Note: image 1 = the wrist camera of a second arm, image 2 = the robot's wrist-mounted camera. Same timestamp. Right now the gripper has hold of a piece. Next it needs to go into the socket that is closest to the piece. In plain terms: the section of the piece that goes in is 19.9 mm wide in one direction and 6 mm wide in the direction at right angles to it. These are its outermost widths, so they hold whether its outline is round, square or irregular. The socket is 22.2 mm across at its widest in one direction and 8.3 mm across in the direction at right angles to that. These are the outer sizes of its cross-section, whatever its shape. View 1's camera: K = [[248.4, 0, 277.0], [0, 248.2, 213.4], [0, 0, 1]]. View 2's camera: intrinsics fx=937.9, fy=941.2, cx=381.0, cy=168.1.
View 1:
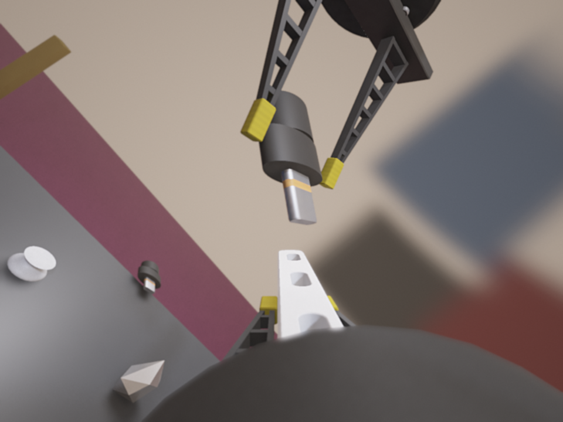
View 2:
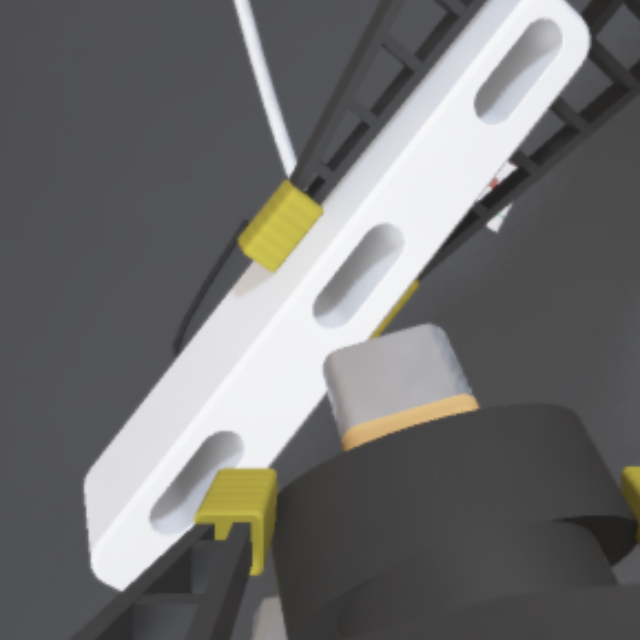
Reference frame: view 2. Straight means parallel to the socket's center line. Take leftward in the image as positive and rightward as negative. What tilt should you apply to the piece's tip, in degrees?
4.3°
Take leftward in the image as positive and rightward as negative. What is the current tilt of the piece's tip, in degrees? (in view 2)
-4.3°
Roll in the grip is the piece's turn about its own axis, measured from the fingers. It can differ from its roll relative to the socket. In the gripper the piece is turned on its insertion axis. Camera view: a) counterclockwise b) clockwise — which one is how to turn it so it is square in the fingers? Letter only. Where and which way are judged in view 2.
b
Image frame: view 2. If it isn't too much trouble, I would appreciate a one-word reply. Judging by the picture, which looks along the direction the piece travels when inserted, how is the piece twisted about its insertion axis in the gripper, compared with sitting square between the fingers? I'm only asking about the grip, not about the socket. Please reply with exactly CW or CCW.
CCW
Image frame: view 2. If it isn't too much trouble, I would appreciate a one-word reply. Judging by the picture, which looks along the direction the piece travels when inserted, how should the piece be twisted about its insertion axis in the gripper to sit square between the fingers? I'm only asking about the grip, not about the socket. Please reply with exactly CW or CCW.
CW
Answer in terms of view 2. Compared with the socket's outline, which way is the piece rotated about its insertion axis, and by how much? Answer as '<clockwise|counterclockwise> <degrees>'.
clockwise 35.7
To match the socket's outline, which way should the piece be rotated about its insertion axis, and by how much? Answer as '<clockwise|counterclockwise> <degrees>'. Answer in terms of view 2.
counterclockwise 35.7
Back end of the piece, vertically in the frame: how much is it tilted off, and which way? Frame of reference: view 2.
18.1°, down
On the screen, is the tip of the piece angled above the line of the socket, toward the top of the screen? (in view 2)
Yes
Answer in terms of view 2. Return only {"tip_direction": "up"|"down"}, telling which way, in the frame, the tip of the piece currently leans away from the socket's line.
{"tip_direction": "up"}
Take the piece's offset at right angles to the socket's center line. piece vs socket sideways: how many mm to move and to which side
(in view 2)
4.6 mm, right
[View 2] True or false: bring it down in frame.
False
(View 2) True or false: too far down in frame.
True
